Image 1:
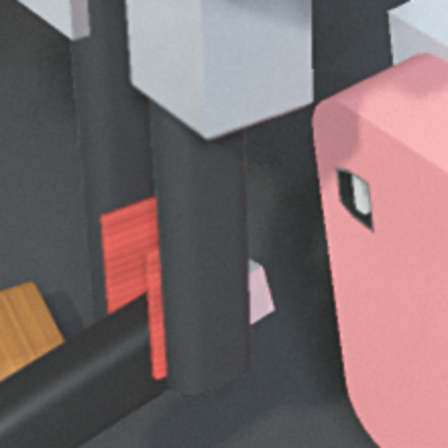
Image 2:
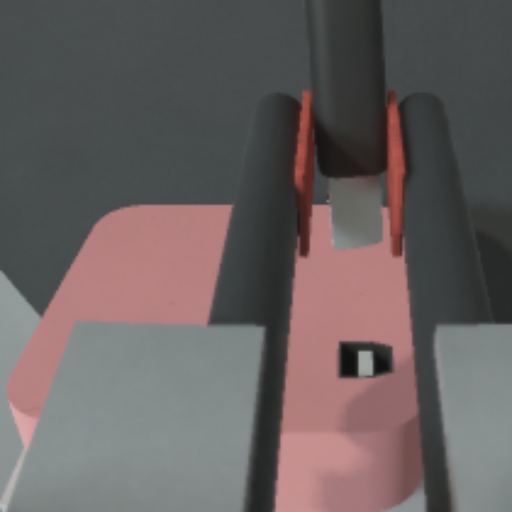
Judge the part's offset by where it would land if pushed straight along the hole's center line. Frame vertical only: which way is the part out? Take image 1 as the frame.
Toward the bottom
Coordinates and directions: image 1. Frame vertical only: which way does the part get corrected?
Toward the top
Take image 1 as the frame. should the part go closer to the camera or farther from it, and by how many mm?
closer to the camera, 2 mm
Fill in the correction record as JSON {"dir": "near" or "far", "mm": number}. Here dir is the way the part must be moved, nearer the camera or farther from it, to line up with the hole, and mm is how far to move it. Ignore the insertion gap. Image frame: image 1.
{"dir": "near", "mm": 2}
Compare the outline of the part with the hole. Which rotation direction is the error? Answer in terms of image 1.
Counterclockwise
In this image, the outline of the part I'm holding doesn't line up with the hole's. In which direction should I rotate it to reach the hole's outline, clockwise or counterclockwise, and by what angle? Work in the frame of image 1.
Clockwise, 5°.
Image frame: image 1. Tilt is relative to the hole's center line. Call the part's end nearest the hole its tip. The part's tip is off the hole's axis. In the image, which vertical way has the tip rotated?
Up
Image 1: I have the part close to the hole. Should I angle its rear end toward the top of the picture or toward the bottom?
Top
